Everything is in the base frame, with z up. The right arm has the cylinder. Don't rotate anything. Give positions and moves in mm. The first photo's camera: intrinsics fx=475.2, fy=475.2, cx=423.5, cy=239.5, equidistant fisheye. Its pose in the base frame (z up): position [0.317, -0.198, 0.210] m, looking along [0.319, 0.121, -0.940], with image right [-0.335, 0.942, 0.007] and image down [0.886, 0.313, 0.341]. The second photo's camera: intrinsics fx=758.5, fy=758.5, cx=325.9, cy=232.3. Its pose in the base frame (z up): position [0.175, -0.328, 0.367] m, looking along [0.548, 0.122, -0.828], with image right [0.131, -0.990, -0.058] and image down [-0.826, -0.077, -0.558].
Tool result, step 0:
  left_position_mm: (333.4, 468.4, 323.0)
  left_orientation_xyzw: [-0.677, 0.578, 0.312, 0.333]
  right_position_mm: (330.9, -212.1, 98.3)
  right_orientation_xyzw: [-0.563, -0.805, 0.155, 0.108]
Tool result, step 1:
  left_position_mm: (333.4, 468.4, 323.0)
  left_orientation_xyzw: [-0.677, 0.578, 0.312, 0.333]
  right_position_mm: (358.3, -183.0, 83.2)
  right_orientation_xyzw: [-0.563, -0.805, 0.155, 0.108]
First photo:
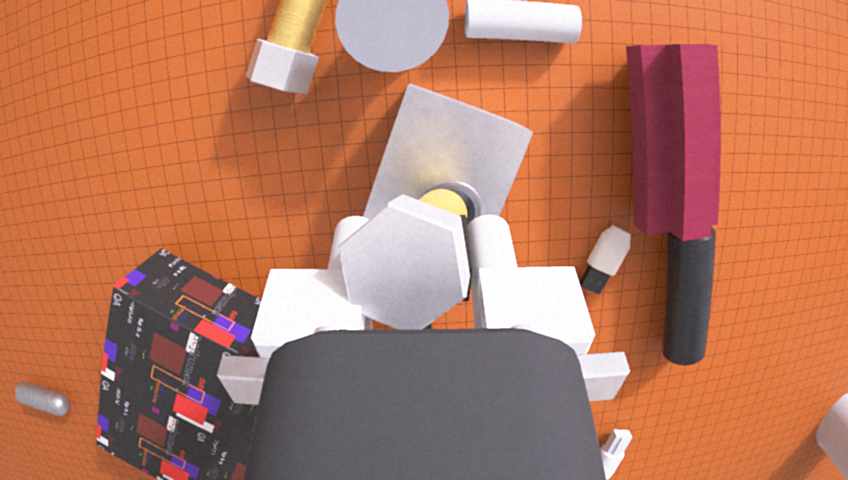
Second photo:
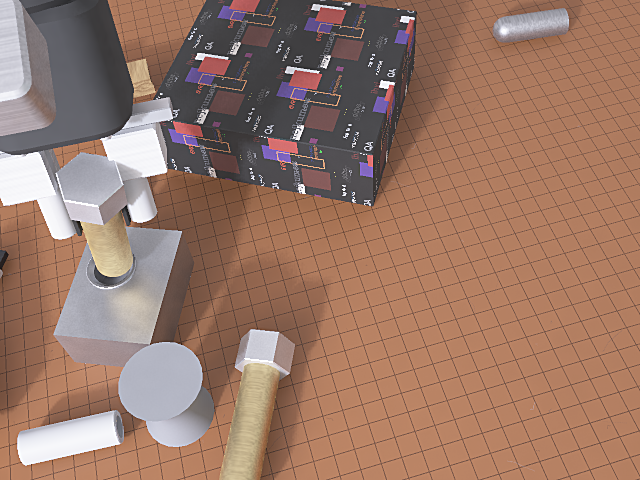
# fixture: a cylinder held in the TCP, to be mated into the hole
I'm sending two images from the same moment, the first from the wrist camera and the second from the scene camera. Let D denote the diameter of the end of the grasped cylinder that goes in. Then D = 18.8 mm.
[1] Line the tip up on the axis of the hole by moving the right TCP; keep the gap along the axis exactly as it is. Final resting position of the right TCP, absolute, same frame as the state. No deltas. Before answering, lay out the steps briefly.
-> Now at (358.3, -183.0, 83.2)
Move by (0.9, 4.6, 0.0)
x: 358.3 + 0.9 = 359.2
y: -183.0 + 4.6 = -178.4
z: 83.2 + 0.0 = 83.2
Answer: (359.2, -178.4, 83.2)

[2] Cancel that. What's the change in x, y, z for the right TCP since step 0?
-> (27.4, 29.1, -15.1)

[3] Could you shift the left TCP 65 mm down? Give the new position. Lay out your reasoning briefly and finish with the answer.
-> Now at (333.4, 468.4, 323.0)
Move by (0.0, 0.0, -65.0)
x: 333.4 + 0.0 = 333.4
y: 468.4 + 0.0 = 468.4
z: 323.0 - 65.0 = 258.0
Answer: (333.4, 468.4, 258.0)
